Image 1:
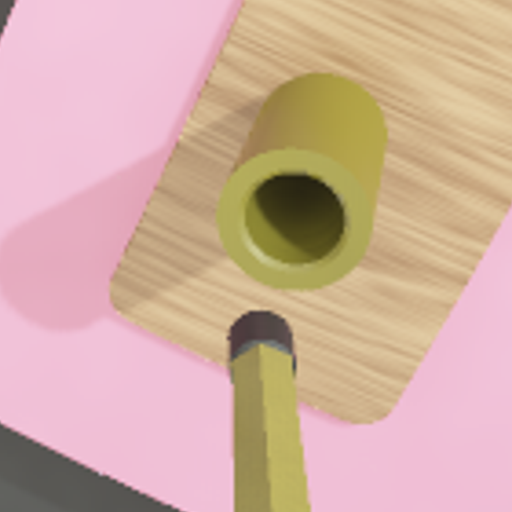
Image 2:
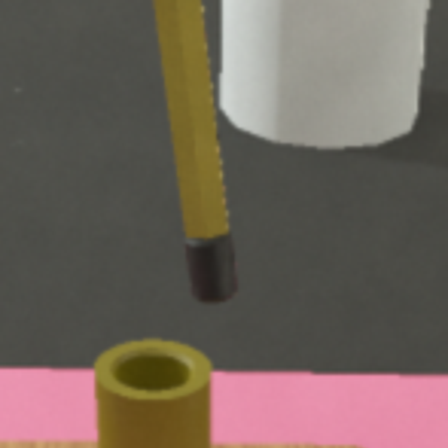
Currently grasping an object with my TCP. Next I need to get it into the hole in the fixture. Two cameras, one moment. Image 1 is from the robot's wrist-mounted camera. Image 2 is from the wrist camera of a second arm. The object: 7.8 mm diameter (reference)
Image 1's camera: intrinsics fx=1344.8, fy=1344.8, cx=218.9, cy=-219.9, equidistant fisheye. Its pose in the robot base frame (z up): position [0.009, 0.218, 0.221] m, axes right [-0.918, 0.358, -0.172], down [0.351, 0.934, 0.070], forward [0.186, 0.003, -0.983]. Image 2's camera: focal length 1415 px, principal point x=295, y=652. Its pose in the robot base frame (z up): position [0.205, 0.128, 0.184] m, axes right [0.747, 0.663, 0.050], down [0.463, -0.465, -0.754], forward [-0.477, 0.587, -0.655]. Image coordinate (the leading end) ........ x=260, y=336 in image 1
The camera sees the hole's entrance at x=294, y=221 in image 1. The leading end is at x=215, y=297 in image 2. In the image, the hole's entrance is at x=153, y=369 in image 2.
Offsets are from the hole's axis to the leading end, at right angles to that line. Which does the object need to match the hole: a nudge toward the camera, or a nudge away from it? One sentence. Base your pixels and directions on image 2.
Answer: It needs a nudge toward the camera.

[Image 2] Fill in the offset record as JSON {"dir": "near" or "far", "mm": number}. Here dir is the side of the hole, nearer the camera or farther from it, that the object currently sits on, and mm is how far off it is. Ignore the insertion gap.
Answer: {"dir": "far", "mm": 2}

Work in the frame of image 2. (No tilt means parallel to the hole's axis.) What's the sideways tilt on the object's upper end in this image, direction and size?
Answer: Left, 8°

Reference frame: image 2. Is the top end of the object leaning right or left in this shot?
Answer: Left.

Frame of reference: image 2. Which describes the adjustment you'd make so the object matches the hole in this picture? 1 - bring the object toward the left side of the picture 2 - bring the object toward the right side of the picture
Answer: 1

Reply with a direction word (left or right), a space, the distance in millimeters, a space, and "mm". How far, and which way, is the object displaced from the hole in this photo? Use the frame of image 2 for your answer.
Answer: right 10 mm

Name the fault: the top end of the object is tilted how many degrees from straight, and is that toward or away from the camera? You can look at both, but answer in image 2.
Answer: 7 degrees away from the camera

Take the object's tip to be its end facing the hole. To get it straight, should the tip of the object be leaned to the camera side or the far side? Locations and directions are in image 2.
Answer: Lean it 7° to the far side.
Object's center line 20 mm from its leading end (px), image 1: x=265, y=408
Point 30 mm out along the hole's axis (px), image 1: x=259, y=328
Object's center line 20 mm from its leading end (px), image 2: x=199, y=173
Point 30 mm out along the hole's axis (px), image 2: x=150, y=197
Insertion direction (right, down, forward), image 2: [-0.05, 0.75, 0.65]
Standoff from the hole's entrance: 12 mm
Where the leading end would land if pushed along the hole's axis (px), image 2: x=214, y=364
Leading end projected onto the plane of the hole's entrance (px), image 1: x=274, y=292
